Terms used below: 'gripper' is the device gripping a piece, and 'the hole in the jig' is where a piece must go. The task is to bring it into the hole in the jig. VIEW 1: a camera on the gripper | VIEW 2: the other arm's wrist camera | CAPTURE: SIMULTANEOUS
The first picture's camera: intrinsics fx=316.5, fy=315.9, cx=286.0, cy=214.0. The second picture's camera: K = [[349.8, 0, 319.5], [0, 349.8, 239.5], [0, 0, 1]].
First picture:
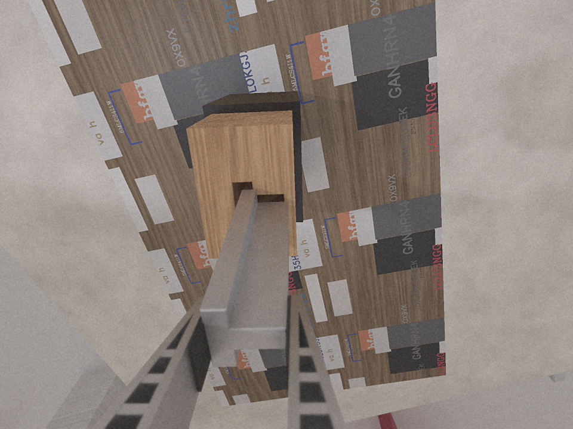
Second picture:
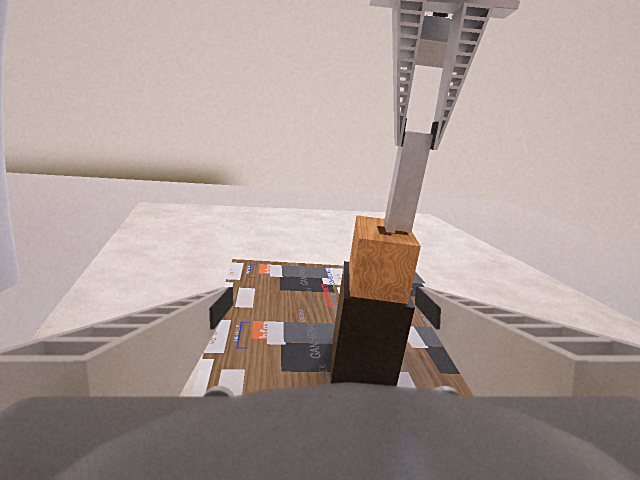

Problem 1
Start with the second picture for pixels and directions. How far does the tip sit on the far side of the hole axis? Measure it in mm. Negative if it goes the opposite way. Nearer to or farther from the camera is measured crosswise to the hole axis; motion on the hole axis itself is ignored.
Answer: -0.5
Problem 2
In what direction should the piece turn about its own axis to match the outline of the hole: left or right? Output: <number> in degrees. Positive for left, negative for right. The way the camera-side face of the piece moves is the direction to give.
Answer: 0.0
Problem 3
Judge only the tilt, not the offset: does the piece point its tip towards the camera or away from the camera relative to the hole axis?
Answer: Away
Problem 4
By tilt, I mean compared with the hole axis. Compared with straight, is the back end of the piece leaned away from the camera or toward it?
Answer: Toward the camera
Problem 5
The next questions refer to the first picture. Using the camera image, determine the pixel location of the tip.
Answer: (266, 209)
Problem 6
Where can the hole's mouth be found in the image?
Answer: (259, 205)
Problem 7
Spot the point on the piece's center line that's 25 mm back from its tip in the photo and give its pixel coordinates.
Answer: (262, 233)
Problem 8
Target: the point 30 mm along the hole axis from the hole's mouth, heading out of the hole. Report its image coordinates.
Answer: (253, 231)
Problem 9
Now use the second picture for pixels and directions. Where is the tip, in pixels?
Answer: (397, 229)
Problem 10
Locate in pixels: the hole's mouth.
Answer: (392, 231)
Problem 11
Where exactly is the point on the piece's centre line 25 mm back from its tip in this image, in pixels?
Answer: (403, 203)
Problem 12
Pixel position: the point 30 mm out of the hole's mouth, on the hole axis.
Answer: (398, 199)
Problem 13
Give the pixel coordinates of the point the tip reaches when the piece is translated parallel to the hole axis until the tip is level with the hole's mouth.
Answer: (397, 232)
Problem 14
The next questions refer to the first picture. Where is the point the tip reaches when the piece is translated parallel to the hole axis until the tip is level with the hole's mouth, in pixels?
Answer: (266, 207)
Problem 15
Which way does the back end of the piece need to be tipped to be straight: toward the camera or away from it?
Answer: The back end needs to be tipped toward the camera.
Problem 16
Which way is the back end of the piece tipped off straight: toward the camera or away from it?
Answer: The back end is tipped away from the camera.
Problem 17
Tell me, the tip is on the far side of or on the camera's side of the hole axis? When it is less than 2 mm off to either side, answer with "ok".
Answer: ok
